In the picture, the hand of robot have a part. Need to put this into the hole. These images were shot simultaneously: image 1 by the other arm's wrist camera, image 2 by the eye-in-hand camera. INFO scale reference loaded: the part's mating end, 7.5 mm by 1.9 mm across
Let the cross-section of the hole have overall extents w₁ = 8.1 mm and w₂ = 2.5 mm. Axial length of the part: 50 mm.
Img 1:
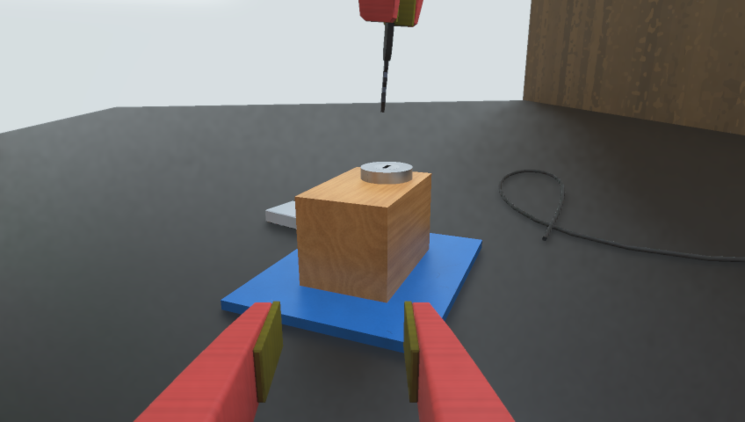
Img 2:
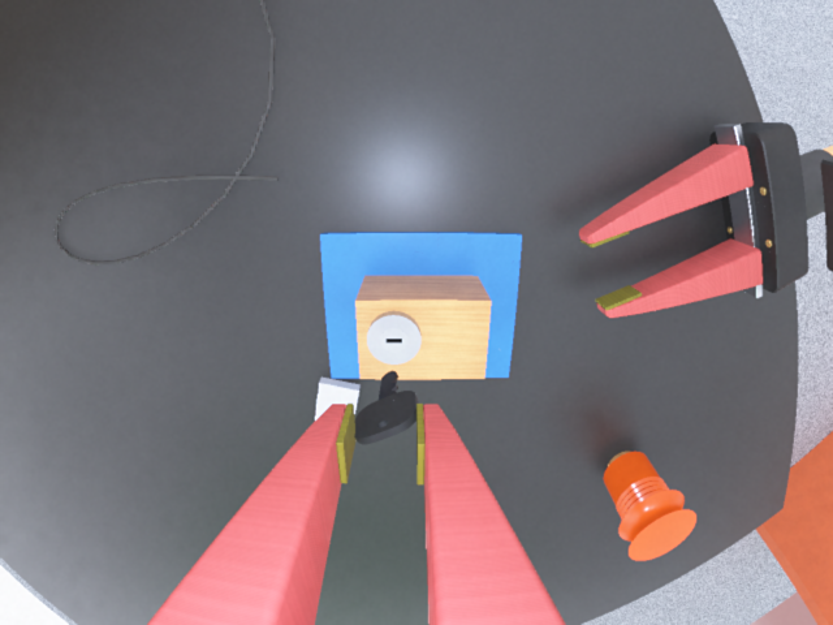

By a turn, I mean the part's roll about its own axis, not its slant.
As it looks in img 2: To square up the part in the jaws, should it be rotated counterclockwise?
no

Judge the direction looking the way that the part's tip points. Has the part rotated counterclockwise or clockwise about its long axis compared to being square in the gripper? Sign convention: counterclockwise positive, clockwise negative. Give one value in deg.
24

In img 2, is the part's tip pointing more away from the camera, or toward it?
away

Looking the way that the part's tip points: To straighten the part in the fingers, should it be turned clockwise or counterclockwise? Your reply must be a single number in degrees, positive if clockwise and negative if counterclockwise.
24
